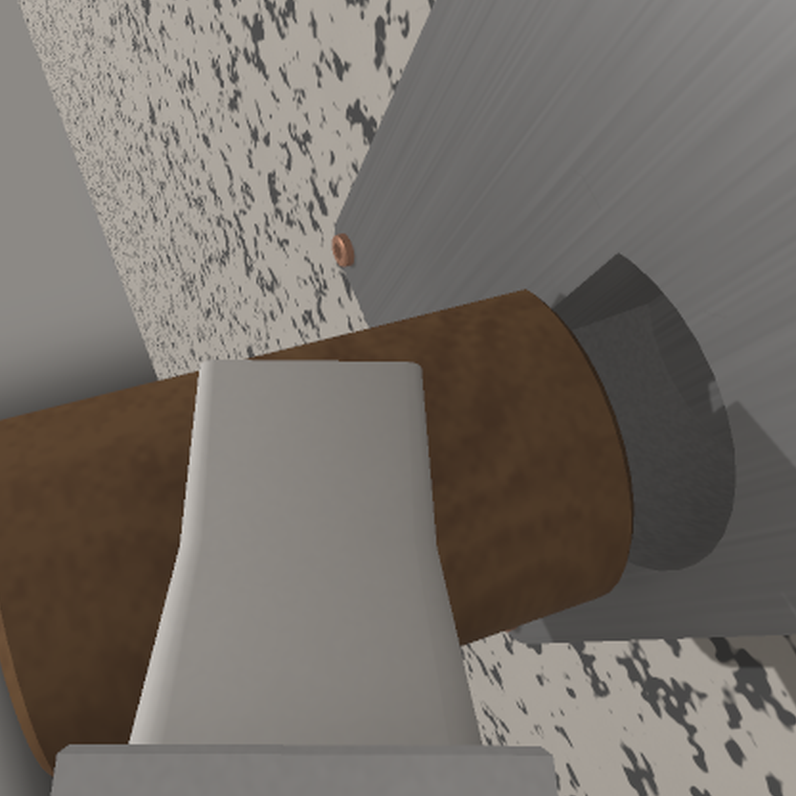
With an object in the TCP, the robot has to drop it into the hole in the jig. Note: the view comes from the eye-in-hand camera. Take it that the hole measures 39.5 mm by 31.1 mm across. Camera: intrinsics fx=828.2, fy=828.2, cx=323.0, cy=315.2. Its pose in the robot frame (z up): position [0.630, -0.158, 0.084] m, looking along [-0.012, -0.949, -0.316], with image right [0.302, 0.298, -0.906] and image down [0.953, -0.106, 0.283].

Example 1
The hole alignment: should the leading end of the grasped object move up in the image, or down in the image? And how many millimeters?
1 mm up

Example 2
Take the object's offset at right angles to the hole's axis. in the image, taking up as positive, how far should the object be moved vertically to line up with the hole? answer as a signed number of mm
+1 mm

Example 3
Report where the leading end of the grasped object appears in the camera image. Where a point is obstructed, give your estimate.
(539, 434)

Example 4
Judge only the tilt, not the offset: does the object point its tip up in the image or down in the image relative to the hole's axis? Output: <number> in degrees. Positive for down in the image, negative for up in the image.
4.7

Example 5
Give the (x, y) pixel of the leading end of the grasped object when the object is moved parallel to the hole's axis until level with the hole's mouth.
(556, 427)

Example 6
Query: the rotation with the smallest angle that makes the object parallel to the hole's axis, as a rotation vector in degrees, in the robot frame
[-5, 4, 0]

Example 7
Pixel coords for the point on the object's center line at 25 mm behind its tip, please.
(347, 490)

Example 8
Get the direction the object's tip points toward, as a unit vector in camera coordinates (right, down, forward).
[0.95, -0.23, 0.23]

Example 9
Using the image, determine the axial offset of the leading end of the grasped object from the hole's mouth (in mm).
3

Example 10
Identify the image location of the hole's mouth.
(591, 401)

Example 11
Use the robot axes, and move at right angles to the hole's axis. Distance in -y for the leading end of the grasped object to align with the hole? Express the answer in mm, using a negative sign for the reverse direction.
-9

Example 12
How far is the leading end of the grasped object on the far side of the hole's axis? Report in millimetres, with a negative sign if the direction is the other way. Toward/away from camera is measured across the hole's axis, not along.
9

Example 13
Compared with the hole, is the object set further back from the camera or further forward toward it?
Further back

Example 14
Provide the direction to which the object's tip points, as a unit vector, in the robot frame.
[0.06, 0.09, -0.99]

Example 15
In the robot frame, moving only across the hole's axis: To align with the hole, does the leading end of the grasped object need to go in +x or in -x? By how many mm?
3 mm -x

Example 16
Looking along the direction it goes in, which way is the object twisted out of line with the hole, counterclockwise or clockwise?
It's twisted 12.8° counterclockwise out of line.

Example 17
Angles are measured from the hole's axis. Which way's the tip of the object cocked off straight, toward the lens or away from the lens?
Toward

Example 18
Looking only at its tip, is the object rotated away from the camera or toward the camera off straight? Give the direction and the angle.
Toward the camera, 4.3°

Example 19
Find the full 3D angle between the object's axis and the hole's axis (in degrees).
6.4

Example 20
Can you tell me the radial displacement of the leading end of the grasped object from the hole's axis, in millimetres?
9
